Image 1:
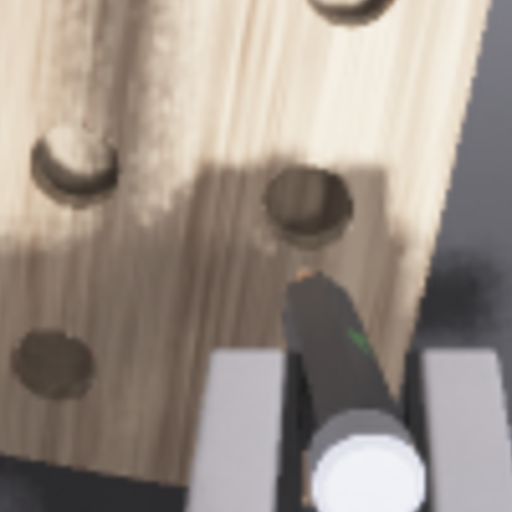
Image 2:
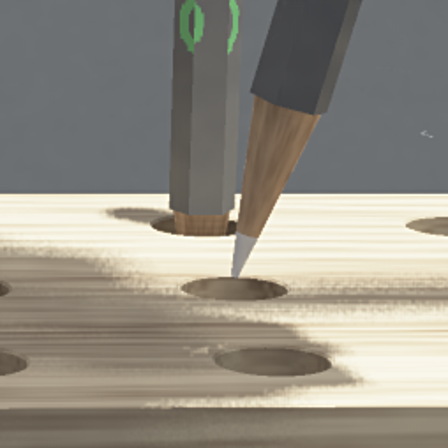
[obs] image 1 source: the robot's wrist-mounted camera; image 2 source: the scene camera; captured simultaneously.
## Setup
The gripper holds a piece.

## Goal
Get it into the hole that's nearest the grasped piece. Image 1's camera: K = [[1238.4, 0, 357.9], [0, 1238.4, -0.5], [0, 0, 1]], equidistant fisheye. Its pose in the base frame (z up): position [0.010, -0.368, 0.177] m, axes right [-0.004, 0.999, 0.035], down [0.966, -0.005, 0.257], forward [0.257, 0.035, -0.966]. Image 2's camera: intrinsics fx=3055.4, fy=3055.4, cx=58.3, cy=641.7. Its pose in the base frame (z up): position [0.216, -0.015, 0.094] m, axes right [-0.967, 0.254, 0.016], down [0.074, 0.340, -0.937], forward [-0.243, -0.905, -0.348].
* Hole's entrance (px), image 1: (307, 208)
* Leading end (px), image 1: (304, 269)
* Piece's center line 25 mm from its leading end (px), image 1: (316, 310)
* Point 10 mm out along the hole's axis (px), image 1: (307, 235)
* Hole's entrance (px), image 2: (273, 360)
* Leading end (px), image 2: (234, 276)
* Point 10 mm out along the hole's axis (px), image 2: (276, 282)
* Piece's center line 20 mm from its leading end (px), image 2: (282, 122)
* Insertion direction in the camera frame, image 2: [-0.02, 0.94, 0.35]
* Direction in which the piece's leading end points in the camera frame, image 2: [-0.27, 0.90, 0.34]
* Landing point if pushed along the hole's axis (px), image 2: (231, 361)
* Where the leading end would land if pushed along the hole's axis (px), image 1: (304, 238)
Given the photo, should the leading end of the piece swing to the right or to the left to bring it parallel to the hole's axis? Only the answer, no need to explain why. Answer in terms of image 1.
Right
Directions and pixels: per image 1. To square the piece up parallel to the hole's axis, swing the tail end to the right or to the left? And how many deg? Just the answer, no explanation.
Left, 4°
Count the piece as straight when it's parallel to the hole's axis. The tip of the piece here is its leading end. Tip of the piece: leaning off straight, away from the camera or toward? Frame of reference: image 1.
Away
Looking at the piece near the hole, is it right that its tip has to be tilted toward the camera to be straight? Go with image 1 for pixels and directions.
Yes
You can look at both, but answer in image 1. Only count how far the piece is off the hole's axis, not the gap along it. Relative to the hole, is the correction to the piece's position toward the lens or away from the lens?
Toward the lens
